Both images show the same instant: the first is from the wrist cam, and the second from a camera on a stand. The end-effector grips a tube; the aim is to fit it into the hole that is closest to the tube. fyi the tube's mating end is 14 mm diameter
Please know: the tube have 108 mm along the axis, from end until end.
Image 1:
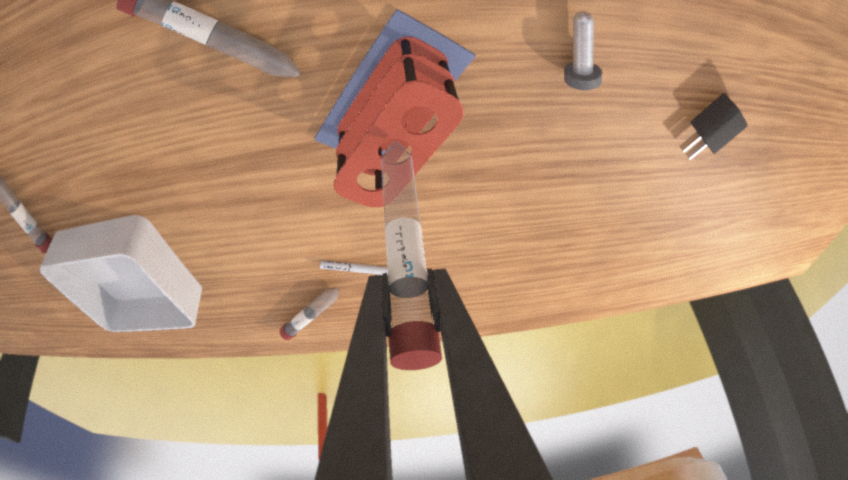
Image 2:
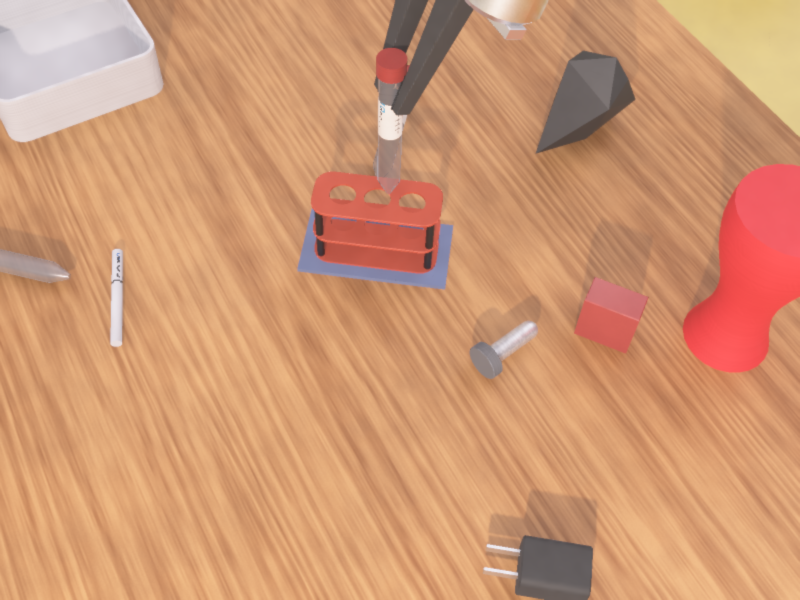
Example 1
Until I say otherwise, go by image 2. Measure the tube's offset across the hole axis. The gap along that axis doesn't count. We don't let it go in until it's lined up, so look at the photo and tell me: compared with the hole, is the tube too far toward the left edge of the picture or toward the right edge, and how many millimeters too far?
Toward the right edge, 6.9 mm
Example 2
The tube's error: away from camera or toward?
Away from the camera.
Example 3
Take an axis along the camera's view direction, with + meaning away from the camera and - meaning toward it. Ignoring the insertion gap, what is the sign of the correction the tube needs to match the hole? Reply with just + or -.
-
